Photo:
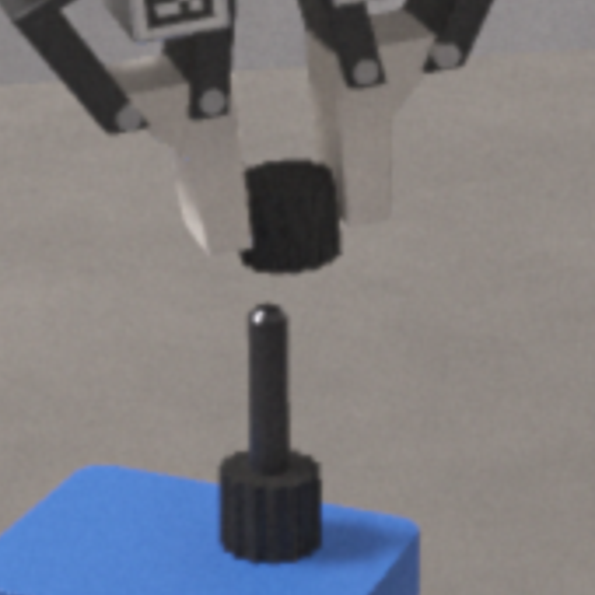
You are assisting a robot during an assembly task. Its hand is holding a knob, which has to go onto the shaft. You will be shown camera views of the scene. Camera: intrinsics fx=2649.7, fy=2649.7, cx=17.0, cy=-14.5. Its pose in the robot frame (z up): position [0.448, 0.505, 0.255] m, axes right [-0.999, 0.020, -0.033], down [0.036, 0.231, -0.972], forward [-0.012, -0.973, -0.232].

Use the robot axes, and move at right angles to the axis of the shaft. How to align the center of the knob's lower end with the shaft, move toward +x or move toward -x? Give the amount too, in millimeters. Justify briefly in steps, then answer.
Move to the right ≈ -4.3 mm, along [-0.99, 0.11, 0.00]
Move further from the camera ≈ -8.8 mm, along [-0.11, -0.99, 0.00]
x: -4.3 × -0.99 + -8.8 × -0.11 = 5.2 mm
Answer: 5.2 mm +x
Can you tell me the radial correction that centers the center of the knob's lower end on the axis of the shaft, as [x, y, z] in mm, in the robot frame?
[5.2, 8.3, 0.0]
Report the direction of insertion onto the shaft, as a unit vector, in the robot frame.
[0.00, 0.00, -1.00]
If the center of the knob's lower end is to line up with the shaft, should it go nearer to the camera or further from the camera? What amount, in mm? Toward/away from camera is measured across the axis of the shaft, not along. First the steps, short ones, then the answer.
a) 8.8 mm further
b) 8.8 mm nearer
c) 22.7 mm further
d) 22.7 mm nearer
Lower end at (291, 254), shaft at (267, 308)
Gap along the axis ≈ 7.1 mm
Pushed straight on, it lands at (291, 291)
Its miss has a component of 16.9 px further from the camera
Scale that way ≈ 1.92 px/mm
Offset = 16.9 / 1.92 = 8.8 mm
Answer: b
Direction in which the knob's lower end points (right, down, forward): [0.13, 0.95, 0.29]
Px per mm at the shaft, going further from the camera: 2.0
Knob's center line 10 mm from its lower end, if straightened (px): (290, 201)
